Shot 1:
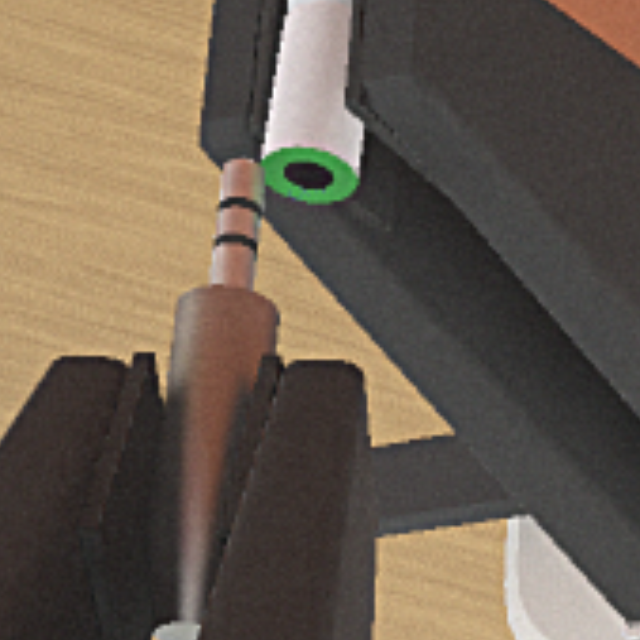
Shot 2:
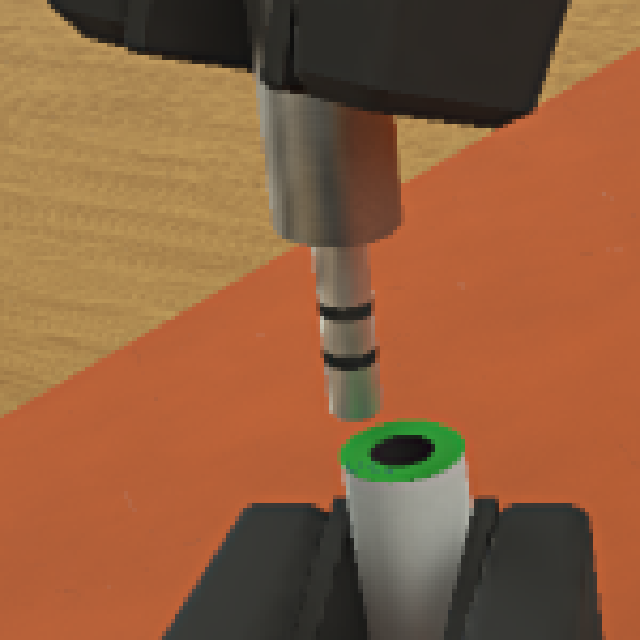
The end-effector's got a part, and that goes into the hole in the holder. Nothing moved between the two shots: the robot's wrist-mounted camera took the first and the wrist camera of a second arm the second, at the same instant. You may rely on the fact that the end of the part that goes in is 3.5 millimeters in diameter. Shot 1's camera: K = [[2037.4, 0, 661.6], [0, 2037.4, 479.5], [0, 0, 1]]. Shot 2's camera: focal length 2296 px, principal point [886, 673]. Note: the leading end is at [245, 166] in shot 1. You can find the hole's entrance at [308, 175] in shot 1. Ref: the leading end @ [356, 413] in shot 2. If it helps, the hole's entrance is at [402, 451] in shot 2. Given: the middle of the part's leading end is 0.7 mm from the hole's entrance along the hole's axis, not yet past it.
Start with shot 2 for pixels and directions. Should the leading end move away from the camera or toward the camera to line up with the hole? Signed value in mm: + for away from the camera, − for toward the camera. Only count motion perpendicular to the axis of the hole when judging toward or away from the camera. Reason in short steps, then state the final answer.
Shot 2: leading end at [356, 413], hole at [402, 451]
Shot 1: leading end at [245, 166], hole at [308, 175]
Let g be the gap along the axis, d the offset away from shot 2's camera, and s the offset to the right in shot 2
s ≈ -2.6 mm
In shot 2 it looks 2.8 mm out along the axis: 0.87 g + 0.49 d = 2.8
In shot 1 it looks 0.2 mm out along the axis: 0.84 g - 0.33 d - 0.43 s = 0.2
Solving: g = 0.7 mm, d = 4.5 mm
So: -4.5
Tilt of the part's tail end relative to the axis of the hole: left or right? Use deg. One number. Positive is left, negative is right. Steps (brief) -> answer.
Leading end at [356, 413]
20 mm back along its center line: [328, 130]
If it were straight, that would be at [312, 128]
The difference has a component of 15.6 px right
At about 16.59 px/mm, that's 15.6 / 16.59 = 0.9 mm
Its tail end leans asin(0.9 / 20) = 3° that way, so its leading end points left
So: -3
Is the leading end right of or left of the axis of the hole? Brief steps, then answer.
Leading end at [356, 413], hole at [402, 451]
Gap along the axis ≈ 0.7 mm
Pushed straight in, it lands at [357, 422]
Its miss has a component of 40.0 px left
Scale that way ≈ 15.4 px/mm
Offset = 40.0 / 15.4 = 2.6 mm
So: Left
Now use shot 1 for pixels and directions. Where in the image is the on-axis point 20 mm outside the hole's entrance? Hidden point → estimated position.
[276, 385]
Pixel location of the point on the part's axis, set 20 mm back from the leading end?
[220, 377]
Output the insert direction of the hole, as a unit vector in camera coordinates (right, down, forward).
[0.05, -0.90, 0.43]
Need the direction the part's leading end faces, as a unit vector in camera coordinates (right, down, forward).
[0.00, -0.90, 0.45]
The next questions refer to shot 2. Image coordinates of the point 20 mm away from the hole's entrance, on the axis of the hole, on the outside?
[361, 163]
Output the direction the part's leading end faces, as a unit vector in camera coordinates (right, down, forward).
[-0.05, 0.81, 0.59]
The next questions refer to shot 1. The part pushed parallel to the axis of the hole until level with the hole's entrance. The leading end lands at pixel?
[246, 159]
